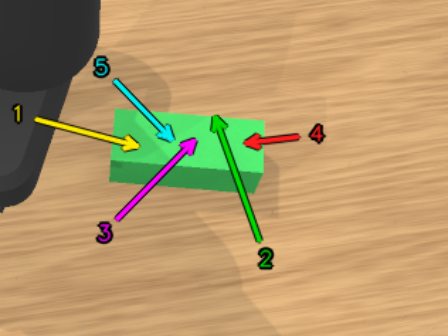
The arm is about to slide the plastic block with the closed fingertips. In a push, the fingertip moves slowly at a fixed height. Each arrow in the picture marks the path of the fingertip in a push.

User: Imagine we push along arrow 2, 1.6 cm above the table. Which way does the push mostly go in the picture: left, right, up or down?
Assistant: up

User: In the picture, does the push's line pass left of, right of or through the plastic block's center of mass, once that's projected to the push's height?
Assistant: Right of it

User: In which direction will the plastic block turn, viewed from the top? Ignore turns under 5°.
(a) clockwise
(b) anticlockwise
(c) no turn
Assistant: b
